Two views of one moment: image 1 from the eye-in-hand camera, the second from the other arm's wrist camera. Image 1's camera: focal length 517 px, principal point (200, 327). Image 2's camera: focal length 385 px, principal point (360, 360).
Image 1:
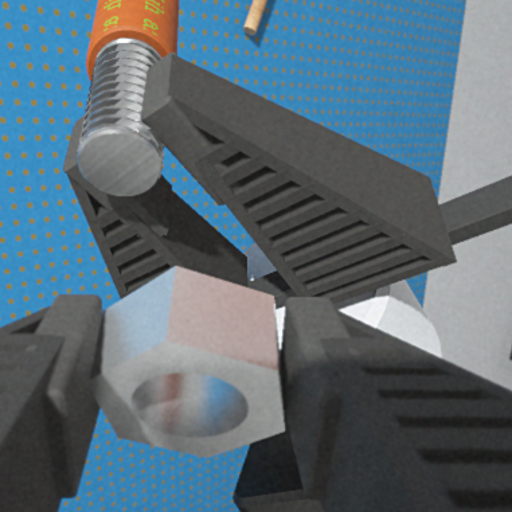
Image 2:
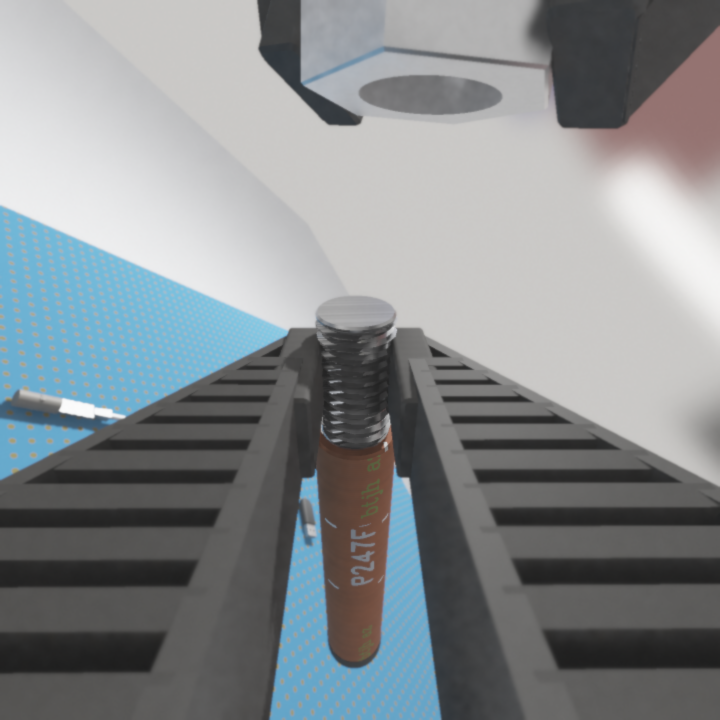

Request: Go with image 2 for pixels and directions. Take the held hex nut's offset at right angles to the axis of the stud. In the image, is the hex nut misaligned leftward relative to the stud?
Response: No
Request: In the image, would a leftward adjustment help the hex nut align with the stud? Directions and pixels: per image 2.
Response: Yes
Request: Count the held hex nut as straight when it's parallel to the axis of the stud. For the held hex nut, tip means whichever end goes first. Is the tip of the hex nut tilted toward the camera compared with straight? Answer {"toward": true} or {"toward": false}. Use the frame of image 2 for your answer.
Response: {"toward": true}
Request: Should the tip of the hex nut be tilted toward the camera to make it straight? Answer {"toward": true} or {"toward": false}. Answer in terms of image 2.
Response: {"toward": false}
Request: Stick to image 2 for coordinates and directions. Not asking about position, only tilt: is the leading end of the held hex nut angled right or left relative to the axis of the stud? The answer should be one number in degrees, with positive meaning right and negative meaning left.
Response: -2.3
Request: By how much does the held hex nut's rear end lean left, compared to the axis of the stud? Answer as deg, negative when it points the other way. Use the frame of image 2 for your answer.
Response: -2.3
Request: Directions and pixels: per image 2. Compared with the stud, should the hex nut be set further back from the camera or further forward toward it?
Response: Further back
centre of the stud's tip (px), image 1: (119, 166)
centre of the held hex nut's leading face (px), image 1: (195, 334)
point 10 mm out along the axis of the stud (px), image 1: (114, 206)
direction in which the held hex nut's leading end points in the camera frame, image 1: [0.06, -0.75, 0.66]
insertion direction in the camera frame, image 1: [0.00, -0.85, 0.53]
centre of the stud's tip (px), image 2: (356, 309)
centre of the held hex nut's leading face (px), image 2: (428, 98)
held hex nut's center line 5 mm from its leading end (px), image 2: (434, 45)
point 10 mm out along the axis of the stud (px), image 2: (356, 257)
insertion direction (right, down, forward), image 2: [-0.01, 0.85, 0.52]
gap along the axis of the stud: 32.5 mm
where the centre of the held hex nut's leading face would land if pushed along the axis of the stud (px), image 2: (407, 342)
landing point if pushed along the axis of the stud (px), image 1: (197, 188)
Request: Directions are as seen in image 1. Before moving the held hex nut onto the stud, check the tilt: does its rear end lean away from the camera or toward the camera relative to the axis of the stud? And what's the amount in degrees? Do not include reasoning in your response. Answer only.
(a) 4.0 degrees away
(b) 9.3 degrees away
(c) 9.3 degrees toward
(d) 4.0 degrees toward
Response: c
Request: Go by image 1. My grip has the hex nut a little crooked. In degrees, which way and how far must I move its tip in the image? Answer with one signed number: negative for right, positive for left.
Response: 4.3°
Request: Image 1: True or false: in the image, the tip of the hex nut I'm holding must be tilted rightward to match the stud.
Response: False
